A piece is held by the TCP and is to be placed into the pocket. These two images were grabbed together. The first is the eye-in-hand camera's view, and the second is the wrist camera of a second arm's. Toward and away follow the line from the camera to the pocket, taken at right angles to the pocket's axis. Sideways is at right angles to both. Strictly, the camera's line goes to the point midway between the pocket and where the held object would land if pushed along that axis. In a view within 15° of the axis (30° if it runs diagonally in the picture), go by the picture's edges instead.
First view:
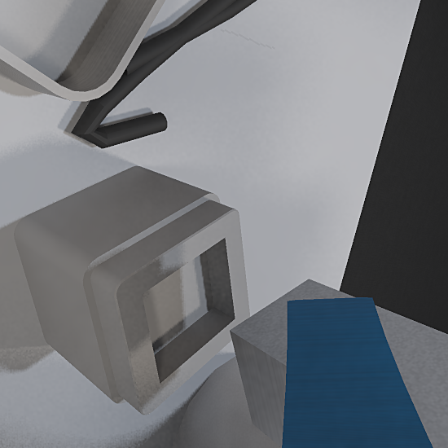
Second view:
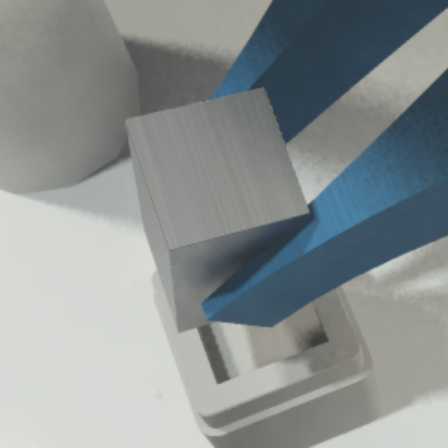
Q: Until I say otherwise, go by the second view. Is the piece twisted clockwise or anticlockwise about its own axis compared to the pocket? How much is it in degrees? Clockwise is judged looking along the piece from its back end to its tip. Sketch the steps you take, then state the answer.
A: Across its tip, its midline runs from (161, 281) to (270, 250)
Matched to the pocket, that would run from (161, 282) to (269, 249)
So it's rolled about 1° clockwise
So: clockwise, 1 degree

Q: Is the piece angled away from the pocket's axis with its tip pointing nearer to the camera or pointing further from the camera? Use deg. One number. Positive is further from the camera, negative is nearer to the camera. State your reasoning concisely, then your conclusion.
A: Tip at (216, 265)
50 mm back along its center line: (218, 173)
If it were straight, that would be at (154, 139)
The difference has a component of 50.5 px nearer to the camera
At about 4.82 px/mm, that's 50.5 / 4.82 = 10.5 mm
Its back end leans asin(10.5 / 50) = 12° that way, so its tip points further from the camera
So: 12

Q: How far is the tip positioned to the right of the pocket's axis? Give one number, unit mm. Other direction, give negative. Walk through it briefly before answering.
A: Tip at (216, 265), pocket at (254, 312)
Gap along the axis ≈ 27.4 mm
Pushed straight in, it lands at (240, 314)
Its miss has a component of 13.3 px to the left
Scale that way ≈ 4.1 px/mm
Offset = 13.3 / 4.1 = 3.2 mm
So: -3.2

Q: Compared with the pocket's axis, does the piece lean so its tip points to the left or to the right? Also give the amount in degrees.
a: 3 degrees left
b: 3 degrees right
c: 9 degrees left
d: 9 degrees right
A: c
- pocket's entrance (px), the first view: (193, 308)
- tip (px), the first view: (281, 348)
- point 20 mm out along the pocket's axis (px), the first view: (249, 340)
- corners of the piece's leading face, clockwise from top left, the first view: (229, 330), (308, 278), (325, 363), (252, 423)
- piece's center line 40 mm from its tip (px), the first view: (425, 433)
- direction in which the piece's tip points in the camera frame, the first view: [-0.62, -0.04, 0.78]
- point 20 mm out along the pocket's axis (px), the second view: (238, 277)
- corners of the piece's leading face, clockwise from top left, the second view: (143, 229), (252, 201), (288, 301), (178, 333)
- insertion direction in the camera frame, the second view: [0.01, 0.37, 0.93]
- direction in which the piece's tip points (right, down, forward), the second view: [-0.21, 0.25, 0.94]
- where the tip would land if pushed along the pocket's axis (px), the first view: (203, 303)

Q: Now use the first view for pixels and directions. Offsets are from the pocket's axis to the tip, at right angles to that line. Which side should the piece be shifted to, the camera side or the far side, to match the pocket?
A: The camera side, 2.6 mm.
